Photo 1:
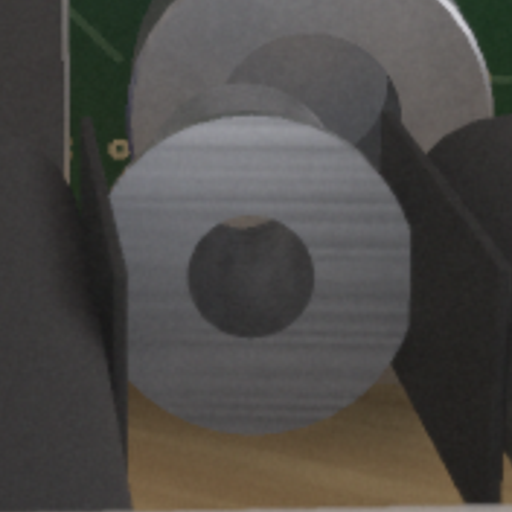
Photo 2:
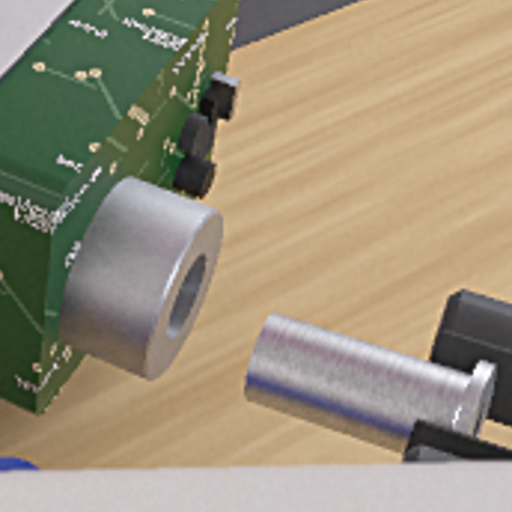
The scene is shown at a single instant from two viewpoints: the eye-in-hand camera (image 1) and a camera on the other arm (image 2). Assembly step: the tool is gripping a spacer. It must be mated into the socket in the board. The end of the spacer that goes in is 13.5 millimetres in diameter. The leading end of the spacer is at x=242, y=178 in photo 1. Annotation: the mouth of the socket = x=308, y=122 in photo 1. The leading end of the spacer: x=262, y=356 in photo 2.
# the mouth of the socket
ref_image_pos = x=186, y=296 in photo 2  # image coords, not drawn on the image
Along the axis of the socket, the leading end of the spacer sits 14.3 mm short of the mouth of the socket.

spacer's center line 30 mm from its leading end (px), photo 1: x=250, y=271
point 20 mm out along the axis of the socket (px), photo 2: x=311, y=347
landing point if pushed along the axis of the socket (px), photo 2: x=172, y=319
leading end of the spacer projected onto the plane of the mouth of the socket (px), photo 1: x=239, y=126
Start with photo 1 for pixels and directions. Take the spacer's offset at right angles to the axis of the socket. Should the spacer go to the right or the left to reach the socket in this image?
The right
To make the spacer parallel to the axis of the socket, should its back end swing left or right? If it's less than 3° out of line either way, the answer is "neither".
neither
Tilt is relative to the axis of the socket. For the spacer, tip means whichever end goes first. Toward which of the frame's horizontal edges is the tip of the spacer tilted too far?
Toward the bottom edge
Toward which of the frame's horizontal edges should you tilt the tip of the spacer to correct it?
Toward the top edge
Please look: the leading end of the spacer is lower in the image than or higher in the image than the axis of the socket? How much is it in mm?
lower, 0.4 mm
